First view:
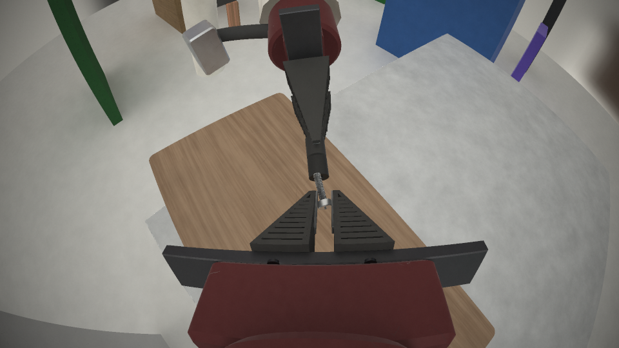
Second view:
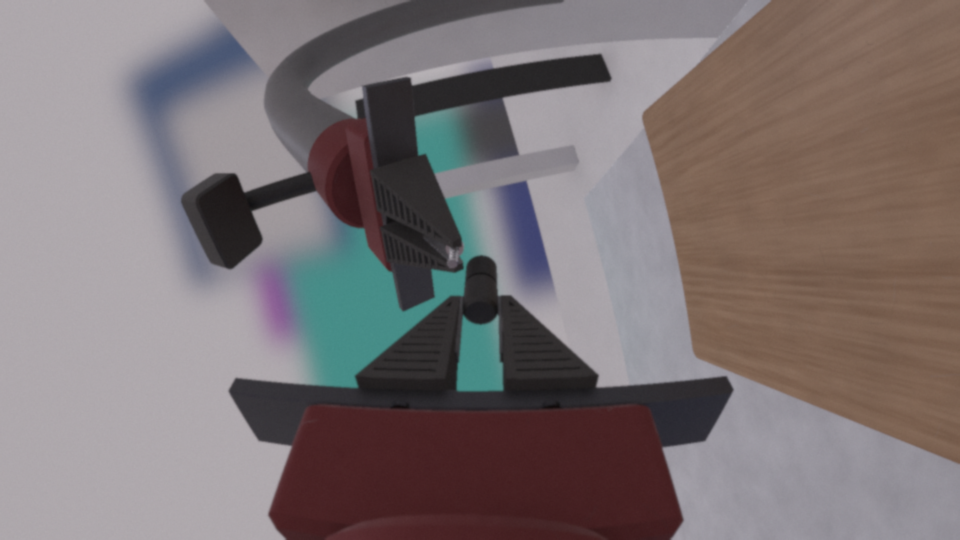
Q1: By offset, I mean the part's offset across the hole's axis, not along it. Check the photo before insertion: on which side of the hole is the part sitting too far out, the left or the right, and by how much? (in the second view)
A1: The left, 11.3 mm
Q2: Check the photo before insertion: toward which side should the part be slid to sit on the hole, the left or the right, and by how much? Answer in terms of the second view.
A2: The right, 11.3 mm
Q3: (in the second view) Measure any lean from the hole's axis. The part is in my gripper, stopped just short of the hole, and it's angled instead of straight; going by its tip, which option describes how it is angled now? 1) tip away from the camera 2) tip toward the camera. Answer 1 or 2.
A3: 2
